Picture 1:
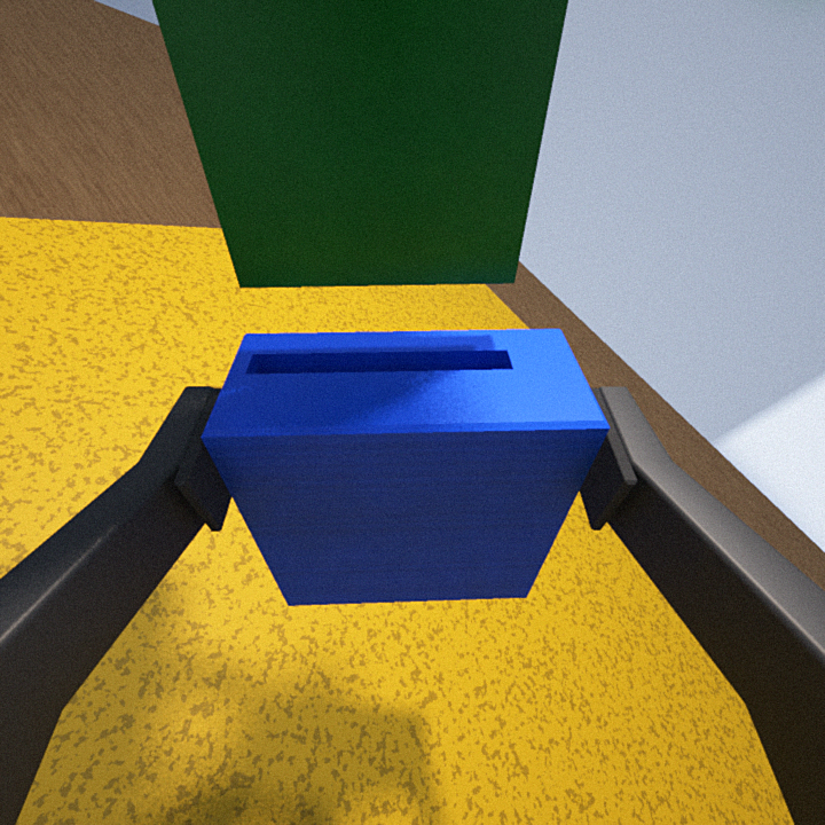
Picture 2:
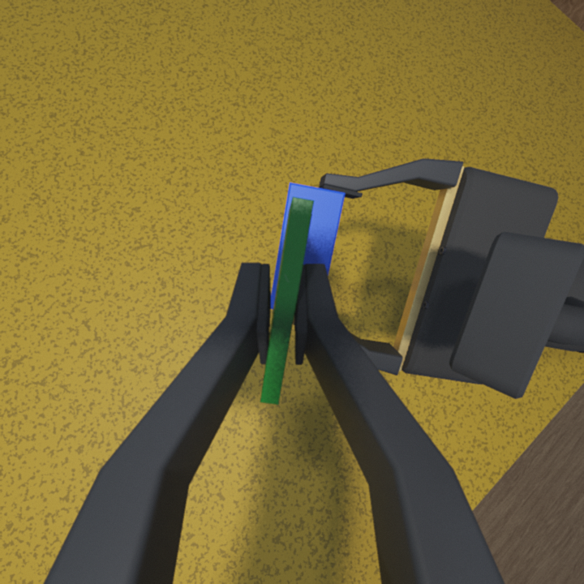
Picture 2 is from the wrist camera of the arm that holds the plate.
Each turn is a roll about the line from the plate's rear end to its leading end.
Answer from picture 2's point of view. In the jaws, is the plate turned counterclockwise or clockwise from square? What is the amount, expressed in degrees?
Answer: clockwise, 8°
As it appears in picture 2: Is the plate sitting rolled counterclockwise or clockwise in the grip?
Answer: clockwise
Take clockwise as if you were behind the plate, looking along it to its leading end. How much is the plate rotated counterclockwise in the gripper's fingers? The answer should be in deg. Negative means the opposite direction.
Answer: -8
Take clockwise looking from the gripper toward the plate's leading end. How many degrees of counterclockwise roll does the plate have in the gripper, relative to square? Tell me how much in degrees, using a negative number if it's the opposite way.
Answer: -8
